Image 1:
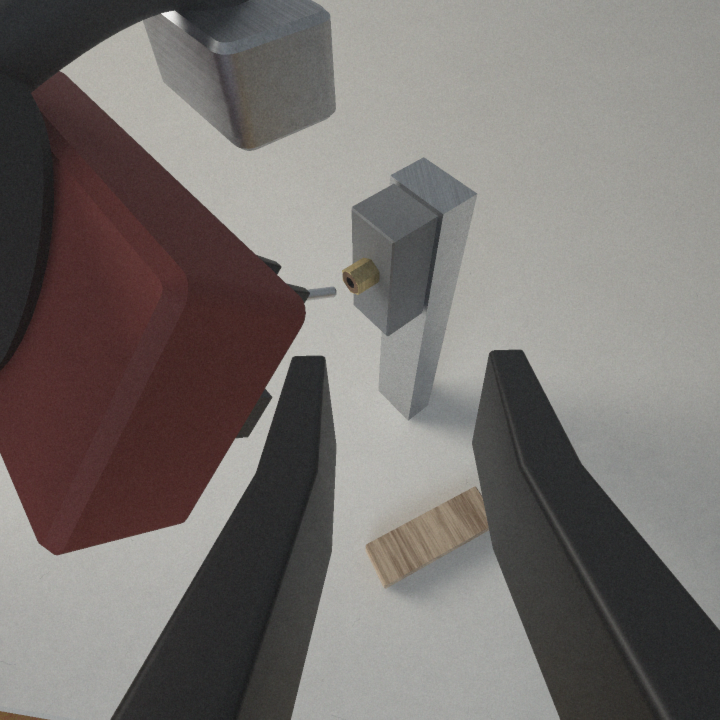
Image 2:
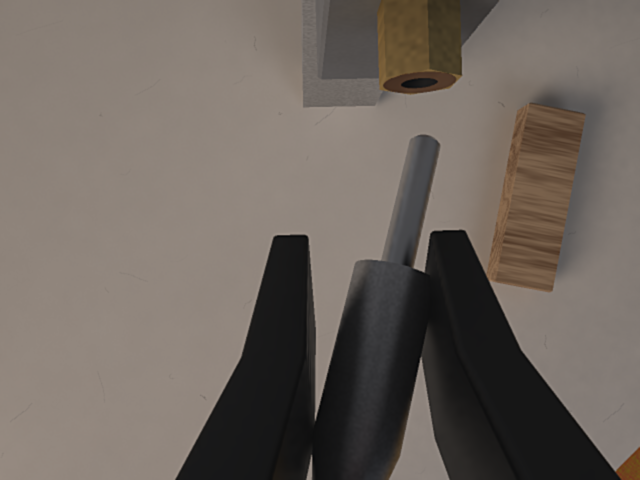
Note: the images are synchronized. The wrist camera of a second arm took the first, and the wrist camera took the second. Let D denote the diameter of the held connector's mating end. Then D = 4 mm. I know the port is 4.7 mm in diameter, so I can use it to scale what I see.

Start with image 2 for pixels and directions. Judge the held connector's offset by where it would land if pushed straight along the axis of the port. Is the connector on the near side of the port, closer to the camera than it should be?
Yes

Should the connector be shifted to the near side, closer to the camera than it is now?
No

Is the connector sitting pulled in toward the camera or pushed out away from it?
Pulled in toward the camera, 0.8 mm.

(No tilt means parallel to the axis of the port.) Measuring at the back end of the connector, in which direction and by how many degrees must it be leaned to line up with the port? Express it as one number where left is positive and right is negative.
-13.1°

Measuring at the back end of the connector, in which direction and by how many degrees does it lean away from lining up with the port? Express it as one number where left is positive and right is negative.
+13.1°

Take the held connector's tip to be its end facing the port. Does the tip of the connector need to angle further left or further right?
Further left

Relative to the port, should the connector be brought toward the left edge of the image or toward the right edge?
It should be brought toward the left edge.

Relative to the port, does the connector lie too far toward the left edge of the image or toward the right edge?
It lies too far toward the right edge.

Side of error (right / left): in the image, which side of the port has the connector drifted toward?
Right

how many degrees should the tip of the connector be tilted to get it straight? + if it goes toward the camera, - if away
+18.1°

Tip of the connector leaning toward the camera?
No

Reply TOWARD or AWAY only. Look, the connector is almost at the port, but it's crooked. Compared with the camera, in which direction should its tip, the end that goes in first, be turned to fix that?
TOWARD
